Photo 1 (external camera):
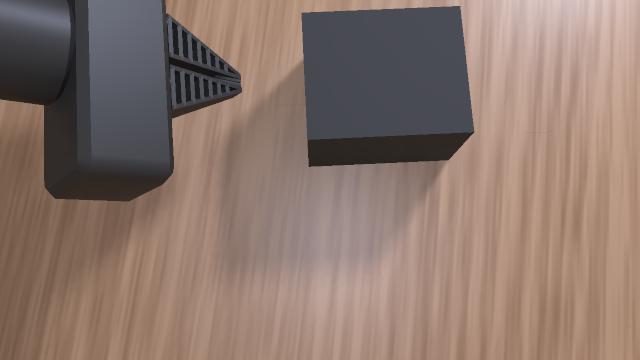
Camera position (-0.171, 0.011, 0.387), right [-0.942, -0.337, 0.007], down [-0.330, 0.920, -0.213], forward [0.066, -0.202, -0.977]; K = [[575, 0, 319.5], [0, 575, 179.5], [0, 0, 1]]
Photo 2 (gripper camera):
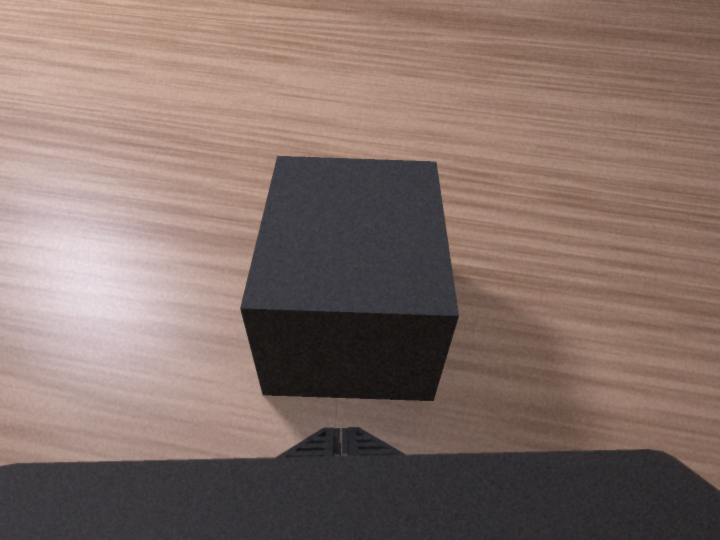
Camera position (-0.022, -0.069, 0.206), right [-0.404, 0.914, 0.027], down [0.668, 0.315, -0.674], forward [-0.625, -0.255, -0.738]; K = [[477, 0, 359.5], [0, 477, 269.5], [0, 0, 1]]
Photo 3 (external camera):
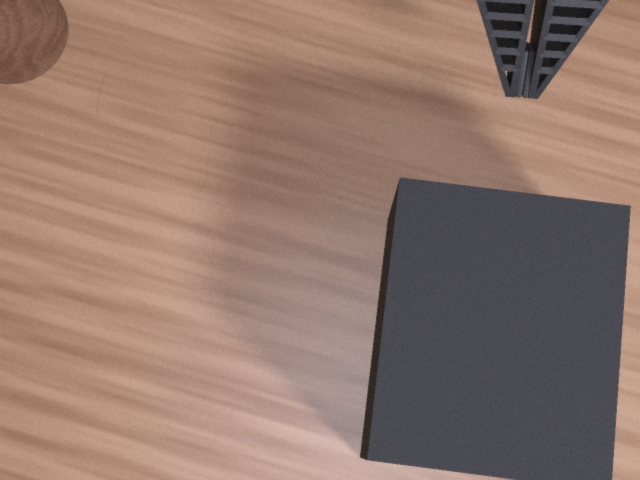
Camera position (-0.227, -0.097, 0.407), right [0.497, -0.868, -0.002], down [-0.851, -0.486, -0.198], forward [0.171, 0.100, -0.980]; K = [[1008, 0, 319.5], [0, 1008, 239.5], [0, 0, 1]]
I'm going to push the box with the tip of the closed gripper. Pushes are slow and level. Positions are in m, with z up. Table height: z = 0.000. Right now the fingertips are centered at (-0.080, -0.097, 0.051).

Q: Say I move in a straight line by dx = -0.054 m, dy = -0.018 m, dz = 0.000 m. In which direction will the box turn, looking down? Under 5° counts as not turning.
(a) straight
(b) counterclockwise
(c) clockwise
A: a

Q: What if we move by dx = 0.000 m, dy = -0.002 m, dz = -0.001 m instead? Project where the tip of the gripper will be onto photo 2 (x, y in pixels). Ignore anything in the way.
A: (334, 441)

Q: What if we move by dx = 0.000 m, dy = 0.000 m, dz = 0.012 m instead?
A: (340, 427)

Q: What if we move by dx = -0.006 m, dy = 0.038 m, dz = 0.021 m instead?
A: (468, 446)

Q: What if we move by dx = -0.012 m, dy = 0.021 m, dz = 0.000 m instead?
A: (412, 435)
